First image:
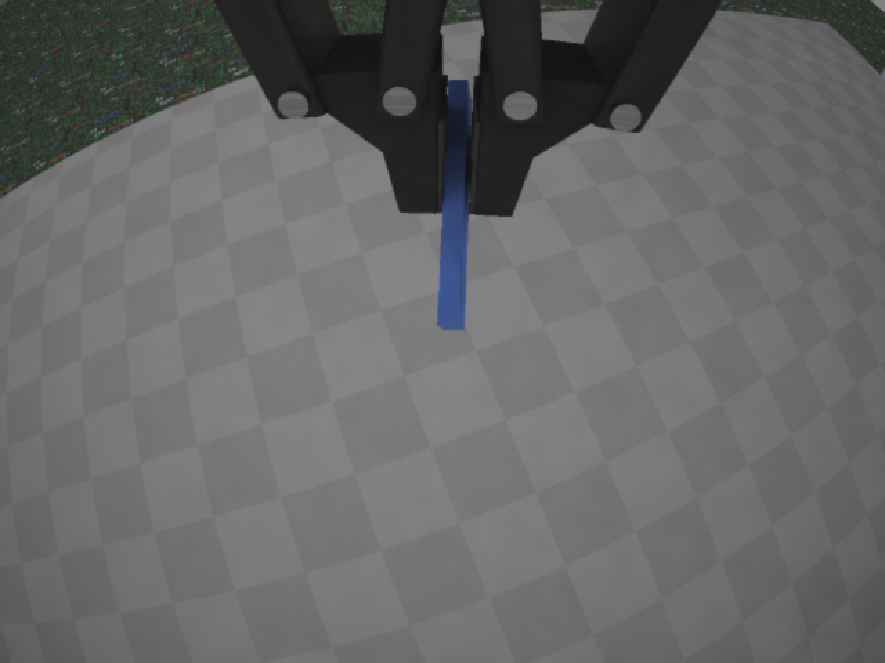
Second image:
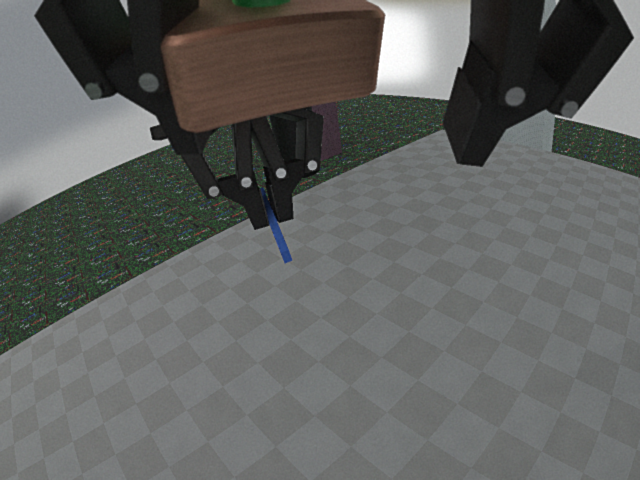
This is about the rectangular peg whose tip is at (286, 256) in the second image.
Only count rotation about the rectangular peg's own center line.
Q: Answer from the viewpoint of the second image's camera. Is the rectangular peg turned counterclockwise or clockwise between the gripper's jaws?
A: Counterclockwise
